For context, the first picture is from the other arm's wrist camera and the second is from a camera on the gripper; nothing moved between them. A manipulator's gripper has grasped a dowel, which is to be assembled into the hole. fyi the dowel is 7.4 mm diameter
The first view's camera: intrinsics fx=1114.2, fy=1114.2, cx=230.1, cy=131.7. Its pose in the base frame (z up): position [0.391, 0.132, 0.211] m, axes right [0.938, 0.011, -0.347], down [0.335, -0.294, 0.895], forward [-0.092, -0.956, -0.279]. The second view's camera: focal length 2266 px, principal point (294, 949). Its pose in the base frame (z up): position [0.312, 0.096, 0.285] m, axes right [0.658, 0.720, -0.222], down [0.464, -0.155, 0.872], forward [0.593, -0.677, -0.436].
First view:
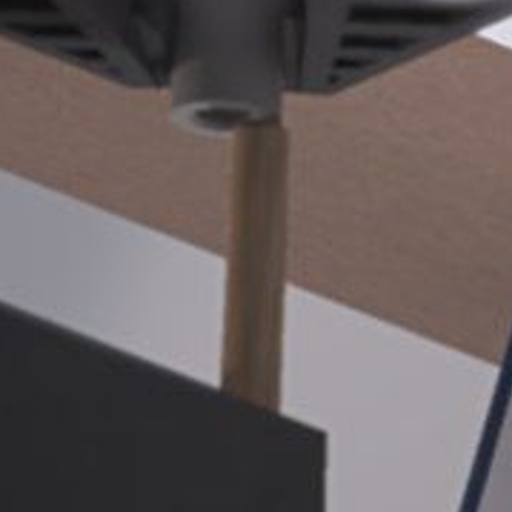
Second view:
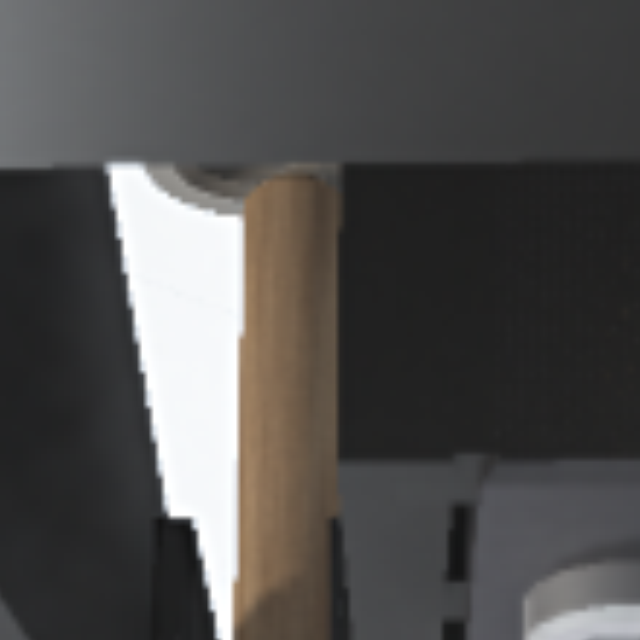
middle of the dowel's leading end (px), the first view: (262, 124)
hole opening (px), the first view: (225, 120)
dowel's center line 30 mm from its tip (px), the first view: (251, 364)
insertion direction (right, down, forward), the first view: [0.05, -0.95, 0.29]
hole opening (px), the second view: (244, 158)
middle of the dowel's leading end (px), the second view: (296, 191)
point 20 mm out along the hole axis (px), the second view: (238, 424)
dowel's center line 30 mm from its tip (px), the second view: (289, 589)
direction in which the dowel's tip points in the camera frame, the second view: [0.02, -0.97, 0.24]
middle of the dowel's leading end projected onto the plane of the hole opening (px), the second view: (296, 185)
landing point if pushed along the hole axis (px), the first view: (262, 121)
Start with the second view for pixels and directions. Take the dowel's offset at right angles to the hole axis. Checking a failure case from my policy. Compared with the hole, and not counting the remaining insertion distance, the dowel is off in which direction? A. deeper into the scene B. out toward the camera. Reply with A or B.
A
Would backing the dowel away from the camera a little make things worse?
Yes
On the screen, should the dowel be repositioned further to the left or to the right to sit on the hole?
It should be repositioned further to the left.
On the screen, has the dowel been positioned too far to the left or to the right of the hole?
It has been positioned too far to the right.
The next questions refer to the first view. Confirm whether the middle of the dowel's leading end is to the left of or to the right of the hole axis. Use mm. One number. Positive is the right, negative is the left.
5
